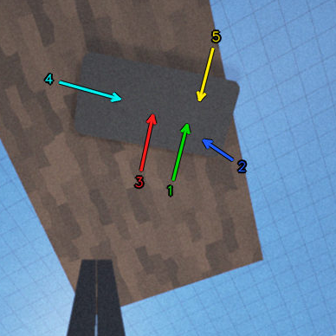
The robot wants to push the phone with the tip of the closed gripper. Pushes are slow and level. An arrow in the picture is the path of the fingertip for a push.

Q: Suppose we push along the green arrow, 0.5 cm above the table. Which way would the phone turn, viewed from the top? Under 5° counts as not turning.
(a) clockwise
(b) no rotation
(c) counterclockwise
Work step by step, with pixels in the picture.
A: The push goes from (173, 179) to (187, 125).
In the picture, it goes mostly up.
The center of mass is at (155, 108).
The push's line passes right of the center of mass.
Pushing up, right of the center of mass, turns it counterclockwise.
Answer: c
